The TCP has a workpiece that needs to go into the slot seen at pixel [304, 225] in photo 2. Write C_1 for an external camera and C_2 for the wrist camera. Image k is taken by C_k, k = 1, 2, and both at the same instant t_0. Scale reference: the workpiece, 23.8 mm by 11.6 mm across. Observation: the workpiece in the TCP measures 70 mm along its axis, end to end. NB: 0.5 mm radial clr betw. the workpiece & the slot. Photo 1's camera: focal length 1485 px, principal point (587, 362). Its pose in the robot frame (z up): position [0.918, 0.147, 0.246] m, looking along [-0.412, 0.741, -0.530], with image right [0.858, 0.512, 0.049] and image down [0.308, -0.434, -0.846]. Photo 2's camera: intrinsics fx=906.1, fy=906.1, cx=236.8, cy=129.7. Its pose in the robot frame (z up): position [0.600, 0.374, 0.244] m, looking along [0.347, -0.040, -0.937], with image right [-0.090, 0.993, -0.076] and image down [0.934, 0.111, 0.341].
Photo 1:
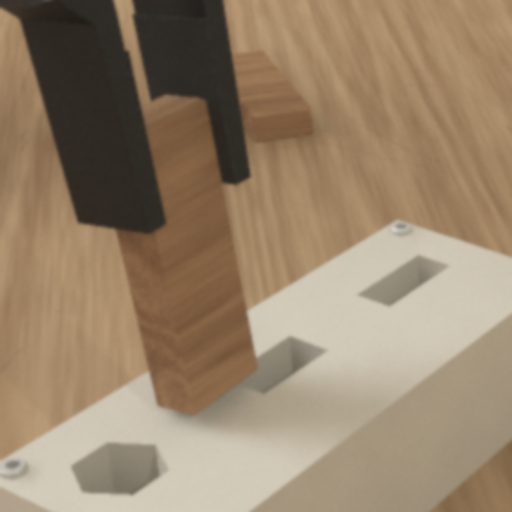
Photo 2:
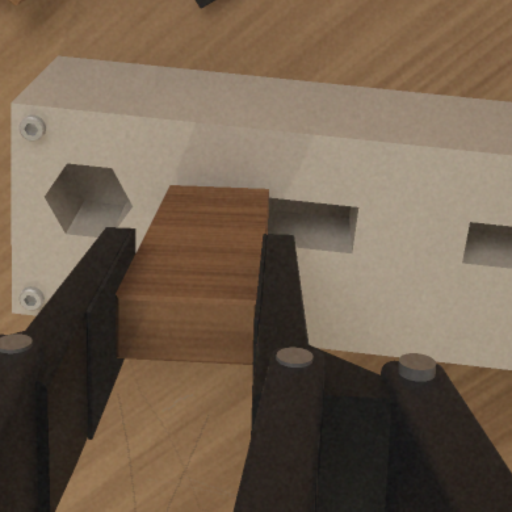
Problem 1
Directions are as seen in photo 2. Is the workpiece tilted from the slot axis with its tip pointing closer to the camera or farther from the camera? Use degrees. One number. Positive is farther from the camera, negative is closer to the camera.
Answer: 8

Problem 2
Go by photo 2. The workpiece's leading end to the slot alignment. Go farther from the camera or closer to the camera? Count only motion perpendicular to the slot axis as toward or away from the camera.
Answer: Farther

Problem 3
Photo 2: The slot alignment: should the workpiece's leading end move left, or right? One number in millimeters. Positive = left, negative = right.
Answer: -21

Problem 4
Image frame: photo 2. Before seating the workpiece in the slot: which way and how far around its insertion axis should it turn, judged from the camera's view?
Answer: clockwise 4°

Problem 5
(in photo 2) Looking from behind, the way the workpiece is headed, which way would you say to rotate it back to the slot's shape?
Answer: Clockwise.
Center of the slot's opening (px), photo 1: (277, 364)
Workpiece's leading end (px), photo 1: (209, 389)
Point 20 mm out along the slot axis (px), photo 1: (272, 295)
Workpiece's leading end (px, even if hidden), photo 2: (219, 209)
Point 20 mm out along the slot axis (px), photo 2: (304, 264)
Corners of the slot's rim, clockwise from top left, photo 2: (256, 196), (358, 207), (352, 253), (251, 242)
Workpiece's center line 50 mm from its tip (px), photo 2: (197, 287)
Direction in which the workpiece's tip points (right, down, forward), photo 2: [0.06, -0.21, 0.98]
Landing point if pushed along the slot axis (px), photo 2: (220, 204)
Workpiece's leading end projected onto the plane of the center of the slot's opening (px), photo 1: (210, 398)

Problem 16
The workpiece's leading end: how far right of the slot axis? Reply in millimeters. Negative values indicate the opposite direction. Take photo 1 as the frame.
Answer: -17

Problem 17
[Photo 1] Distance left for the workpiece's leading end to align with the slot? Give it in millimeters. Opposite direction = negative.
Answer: -17
